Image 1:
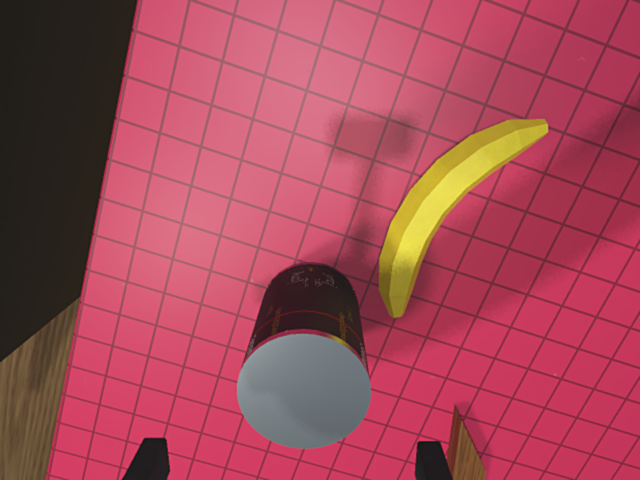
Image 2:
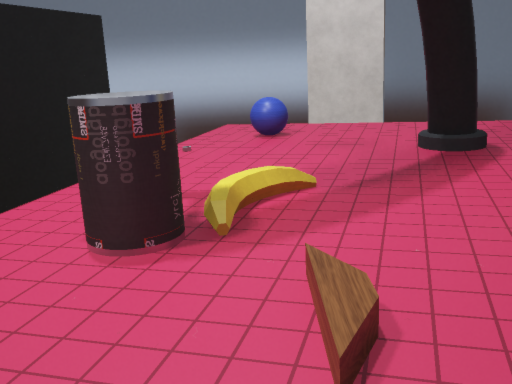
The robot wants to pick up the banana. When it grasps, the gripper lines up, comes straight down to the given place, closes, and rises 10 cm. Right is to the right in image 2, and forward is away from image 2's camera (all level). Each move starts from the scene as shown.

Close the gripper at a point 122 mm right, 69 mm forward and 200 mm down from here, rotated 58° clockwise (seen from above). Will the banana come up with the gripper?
Yes.

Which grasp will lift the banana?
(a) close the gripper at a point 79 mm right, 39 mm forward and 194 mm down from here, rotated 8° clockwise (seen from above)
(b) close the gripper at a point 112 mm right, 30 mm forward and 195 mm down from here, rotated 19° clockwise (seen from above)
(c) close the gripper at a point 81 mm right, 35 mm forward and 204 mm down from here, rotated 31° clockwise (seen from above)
(c)

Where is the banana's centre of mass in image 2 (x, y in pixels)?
[249, 191]
